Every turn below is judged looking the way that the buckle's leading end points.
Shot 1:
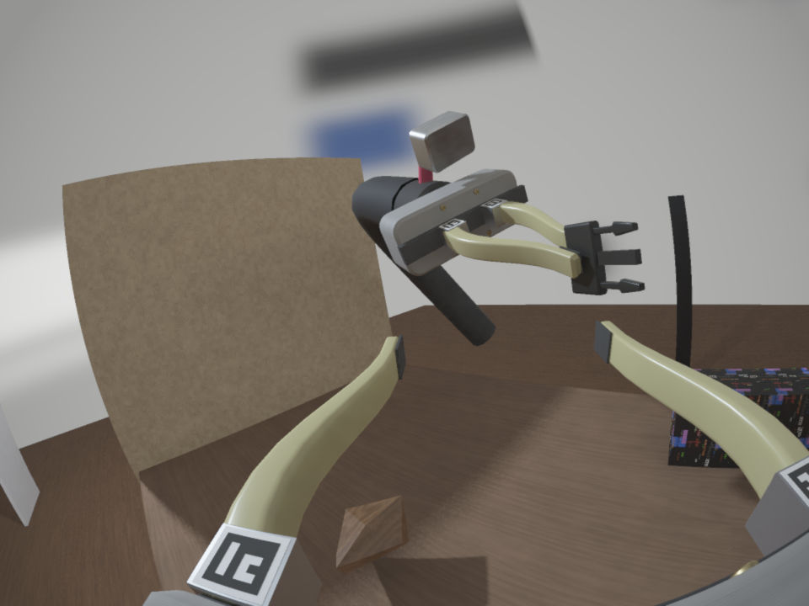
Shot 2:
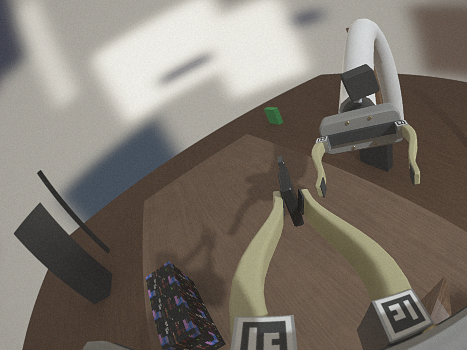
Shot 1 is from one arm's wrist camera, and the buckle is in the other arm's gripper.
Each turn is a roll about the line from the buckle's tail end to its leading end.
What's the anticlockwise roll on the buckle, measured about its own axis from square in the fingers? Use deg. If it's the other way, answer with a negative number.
18
